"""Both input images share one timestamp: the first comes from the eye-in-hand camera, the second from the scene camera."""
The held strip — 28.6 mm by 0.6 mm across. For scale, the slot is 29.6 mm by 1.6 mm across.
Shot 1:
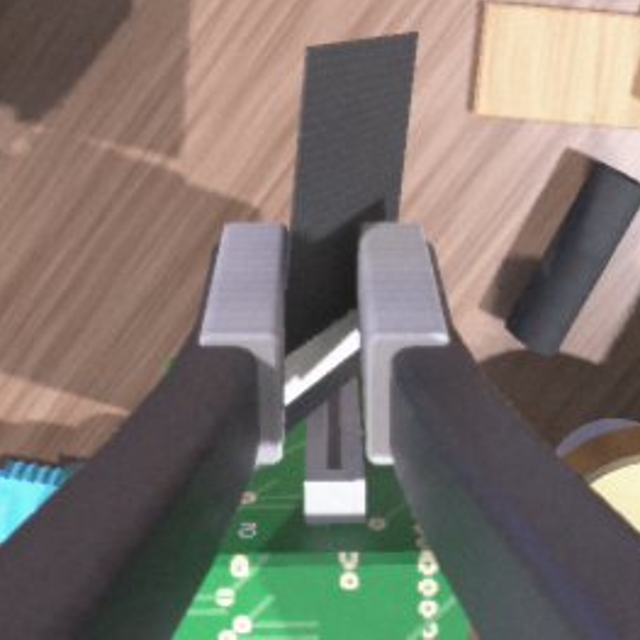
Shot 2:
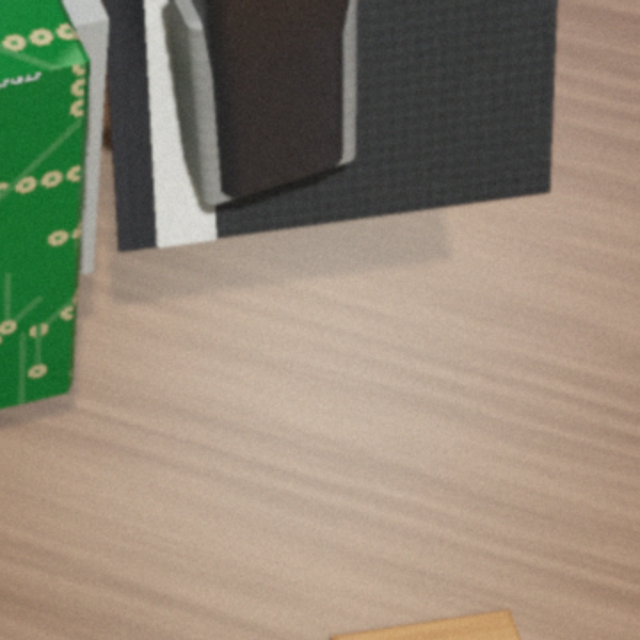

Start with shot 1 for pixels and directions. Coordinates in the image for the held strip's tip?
[332, 392]
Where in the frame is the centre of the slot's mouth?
[332, 399]
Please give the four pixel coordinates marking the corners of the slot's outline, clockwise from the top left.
[326, 346], [337, 346], [341, 467], [327, 468]
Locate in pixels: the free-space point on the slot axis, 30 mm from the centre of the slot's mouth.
[326, 171]
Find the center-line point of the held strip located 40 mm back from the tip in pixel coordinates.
[364, 79]
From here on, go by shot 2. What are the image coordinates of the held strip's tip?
[109, 113]
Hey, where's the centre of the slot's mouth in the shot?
[89, 131]
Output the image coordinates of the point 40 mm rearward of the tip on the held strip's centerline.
[506, 60]
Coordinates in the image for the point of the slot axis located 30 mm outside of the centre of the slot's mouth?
[373, 68]
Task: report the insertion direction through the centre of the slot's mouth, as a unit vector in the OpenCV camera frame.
[-0.96, 0.24, -0.13]
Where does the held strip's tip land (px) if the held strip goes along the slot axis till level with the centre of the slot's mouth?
[90, 117]
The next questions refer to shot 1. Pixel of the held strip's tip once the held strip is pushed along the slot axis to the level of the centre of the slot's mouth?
[333, 407]
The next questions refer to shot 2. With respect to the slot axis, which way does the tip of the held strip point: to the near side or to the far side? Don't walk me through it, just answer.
Far side
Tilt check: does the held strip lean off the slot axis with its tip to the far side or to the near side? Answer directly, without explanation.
Far side
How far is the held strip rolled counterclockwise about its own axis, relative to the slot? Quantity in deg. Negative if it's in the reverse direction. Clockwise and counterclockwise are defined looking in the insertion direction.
-30
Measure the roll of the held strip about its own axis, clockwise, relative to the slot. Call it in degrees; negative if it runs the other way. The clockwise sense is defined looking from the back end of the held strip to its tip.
30
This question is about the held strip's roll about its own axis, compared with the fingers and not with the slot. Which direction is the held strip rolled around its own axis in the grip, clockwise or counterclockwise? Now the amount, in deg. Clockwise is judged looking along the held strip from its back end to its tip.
Clockwise, 30°
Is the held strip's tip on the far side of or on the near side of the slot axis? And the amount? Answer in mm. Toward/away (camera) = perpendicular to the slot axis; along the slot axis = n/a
Near side, 1.4 mm
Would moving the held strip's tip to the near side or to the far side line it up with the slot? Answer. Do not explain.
Far side
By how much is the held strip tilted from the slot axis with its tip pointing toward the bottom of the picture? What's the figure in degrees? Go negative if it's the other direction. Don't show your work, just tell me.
-5
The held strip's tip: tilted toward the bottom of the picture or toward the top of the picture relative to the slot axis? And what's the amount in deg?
Up, 5°
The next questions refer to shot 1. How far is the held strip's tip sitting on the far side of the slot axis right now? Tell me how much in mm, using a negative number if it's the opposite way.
-2.0
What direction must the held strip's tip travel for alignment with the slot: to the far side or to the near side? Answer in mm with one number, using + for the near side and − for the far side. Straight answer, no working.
-2.0
